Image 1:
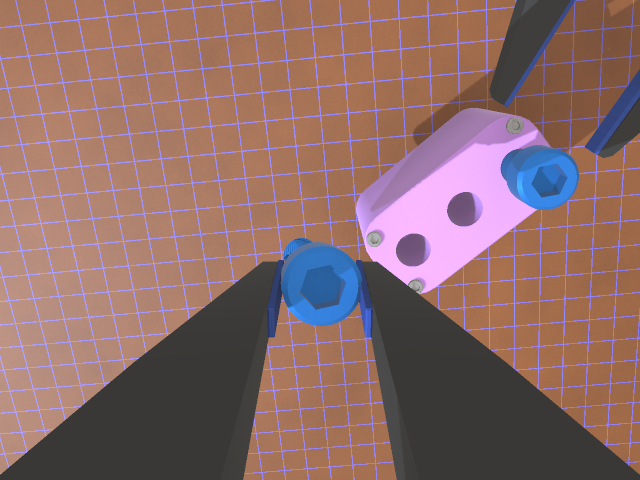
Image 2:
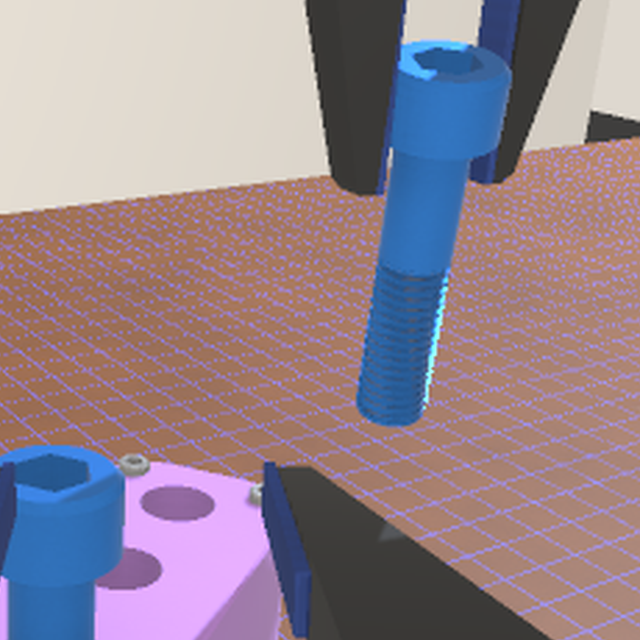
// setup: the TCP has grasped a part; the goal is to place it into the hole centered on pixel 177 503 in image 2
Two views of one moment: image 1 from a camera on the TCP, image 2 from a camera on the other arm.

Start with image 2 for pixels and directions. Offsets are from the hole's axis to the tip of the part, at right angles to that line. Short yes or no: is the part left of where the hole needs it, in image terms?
No

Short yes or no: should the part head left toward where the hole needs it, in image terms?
Yes

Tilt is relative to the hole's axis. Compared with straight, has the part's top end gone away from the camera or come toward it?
Toward

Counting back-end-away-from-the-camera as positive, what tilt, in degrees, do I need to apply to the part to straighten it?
13 degrees

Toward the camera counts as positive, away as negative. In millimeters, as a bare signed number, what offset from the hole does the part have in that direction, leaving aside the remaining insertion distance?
-21

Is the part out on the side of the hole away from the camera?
Yes

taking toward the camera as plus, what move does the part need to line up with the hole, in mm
+21 mm
